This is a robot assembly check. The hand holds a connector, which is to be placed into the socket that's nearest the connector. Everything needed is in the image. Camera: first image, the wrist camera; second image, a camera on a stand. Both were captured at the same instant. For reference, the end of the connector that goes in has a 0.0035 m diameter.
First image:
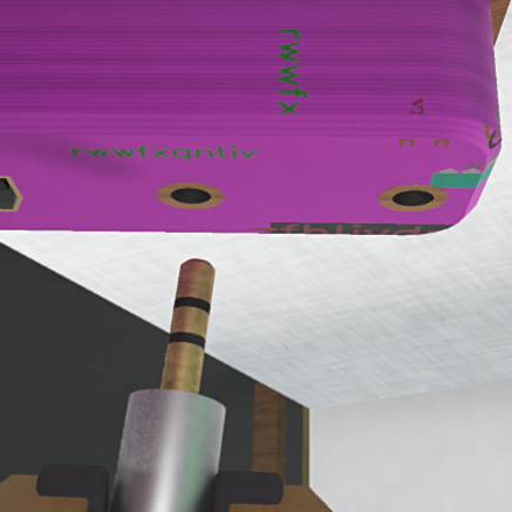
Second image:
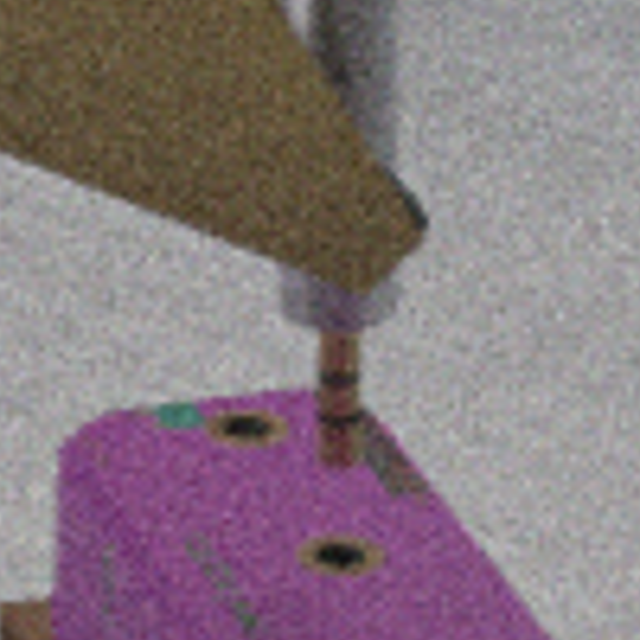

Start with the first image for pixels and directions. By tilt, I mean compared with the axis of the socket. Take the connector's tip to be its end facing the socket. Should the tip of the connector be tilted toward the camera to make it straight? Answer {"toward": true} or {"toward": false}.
{"toward": true}
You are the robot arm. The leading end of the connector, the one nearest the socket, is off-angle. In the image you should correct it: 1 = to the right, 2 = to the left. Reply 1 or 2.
2
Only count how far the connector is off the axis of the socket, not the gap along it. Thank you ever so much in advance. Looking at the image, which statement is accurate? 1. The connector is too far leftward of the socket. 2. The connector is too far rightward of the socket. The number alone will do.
2
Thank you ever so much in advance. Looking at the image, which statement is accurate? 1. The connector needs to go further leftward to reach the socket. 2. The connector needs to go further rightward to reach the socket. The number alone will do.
1
